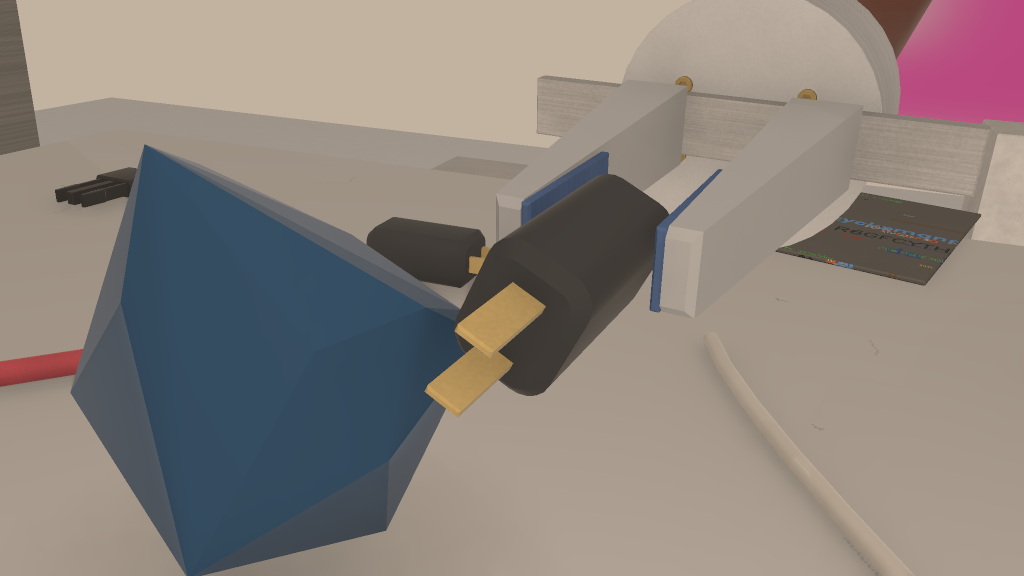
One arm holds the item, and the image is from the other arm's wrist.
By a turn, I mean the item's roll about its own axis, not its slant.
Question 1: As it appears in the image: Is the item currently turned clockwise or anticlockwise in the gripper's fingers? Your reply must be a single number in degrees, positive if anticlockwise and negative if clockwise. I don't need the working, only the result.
-26
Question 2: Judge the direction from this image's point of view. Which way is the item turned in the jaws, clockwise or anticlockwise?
clockwise
